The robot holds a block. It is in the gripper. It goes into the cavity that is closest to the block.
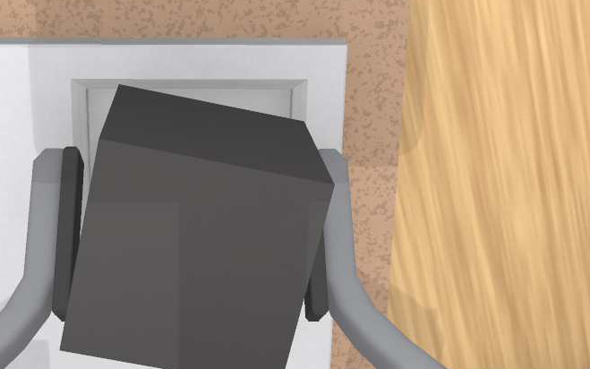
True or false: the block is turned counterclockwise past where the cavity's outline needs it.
False
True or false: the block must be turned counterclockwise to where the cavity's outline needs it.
True
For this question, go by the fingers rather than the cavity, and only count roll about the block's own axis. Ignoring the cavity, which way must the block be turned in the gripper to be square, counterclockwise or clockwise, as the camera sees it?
It must be turned counterclockwise in the gripper.
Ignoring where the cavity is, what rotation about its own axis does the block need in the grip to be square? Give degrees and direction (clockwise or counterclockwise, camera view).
12° counterclockwise
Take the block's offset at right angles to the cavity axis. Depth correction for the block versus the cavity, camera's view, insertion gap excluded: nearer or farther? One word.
farther
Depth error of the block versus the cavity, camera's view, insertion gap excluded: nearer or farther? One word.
nearer
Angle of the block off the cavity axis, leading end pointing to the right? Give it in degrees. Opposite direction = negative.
0
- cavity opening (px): (189, 190)
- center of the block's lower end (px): (192, 189)
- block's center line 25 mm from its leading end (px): (193, 265)
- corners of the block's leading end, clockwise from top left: (118, 84), (304, 121), (261, 287), (86, 255)
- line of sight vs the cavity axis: 21°
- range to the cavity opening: 12.6 cm
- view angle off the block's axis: 21°
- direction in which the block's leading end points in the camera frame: [-0.01, -0.26, 0.97]
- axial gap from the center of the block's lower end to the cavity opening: 0.49 cm
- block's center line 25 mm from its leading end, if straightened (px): (193, 265)
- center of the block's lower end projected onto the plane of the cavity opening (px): (192, 178)
